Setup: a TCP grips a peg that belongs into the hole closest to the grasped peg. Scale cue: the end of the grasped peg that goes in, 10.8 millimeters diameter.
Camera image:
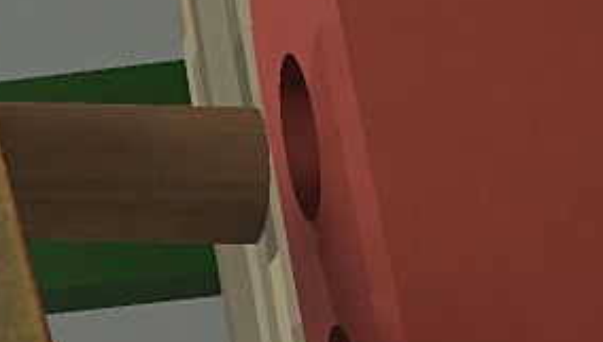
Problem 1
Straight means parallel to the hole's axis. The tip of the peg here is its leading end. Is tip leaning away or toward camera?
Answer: away
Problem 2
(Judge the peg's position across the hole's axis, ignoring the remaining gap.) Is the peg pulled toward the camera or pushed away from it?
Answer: pulled
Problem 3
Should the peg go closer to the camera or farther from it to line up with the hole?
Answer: Farther
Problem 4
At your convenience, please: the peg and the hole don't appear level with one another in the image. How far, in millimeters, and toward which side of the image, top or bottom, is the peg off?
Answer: Toward the bottom, 3 mm
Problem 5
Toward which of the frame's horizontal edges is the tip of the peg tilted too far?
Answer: Toward the bottom edge
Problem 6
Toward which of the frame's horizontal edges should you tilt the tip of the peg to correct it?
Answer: Toward the top edge
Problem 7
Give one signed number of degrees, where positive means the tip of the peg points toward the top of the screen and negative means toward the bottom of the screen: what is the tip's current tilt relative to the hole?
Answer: -8
